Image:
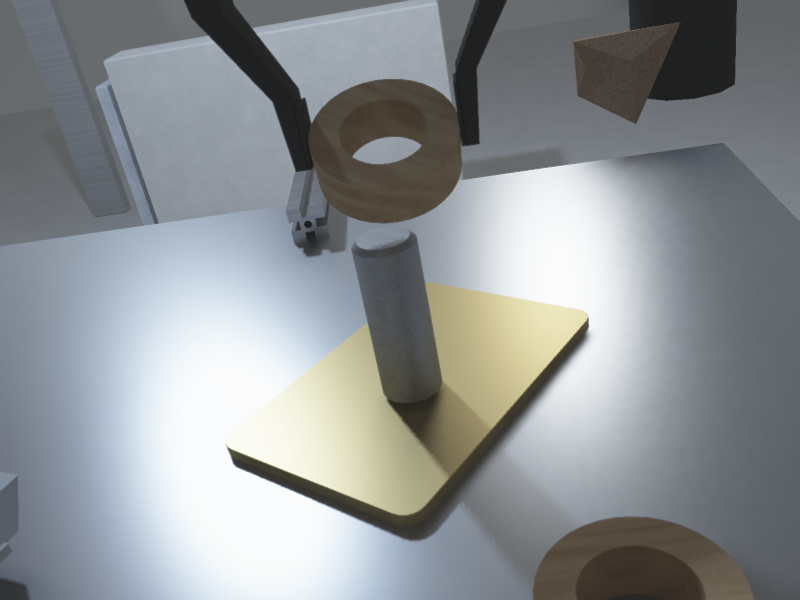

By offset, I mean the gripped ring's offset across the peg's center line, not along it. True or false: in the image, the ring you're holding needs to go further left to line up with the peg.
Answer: True

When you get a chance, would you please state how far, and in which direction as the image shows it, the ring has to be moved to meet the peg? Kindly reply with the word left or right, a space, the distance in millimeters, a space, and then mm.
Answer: left 7 mm

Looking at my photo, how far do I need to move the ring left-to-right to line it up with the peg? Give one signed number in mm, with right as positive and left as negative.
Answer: -7 mm

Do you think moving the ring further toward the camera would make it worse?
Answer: No

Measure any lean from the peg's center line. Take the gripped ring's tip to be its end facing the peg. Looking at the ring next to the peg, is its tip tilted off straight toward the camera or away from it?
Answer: Its tip is tilted off away from the camera.

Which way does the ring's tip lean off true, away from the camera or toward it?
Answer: Away

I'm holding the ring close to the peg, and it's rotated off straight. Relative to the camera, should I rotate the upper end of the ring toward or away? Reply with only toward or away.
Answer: away
